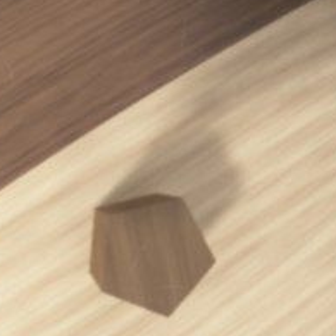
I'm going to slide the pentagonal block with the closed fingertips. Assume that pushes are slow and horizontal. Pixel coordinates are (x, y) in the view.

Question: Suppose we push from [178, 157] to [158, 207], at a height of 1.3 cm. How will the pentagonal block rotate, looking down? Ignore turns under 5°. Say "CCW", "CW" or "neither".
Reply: neither
